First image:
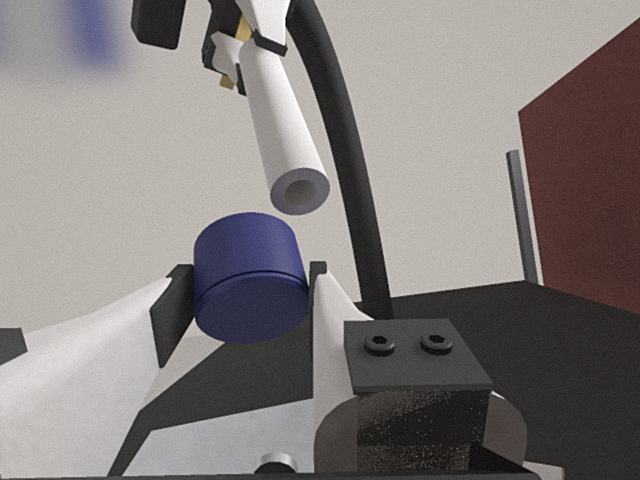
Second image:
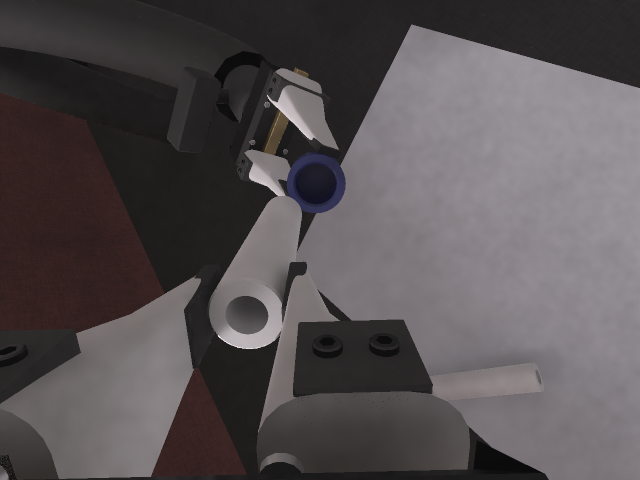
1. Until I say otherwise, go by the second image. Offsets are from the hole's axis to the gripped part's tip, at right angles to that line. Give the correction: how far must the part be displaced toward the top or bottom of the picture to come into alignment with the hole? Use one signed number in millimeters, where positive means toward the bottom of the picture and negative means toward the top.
-16.8 mm

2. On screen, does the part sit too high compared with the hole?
No

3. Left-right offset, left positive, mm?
20.9 mm

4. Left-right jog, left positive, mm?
-20.9 mm
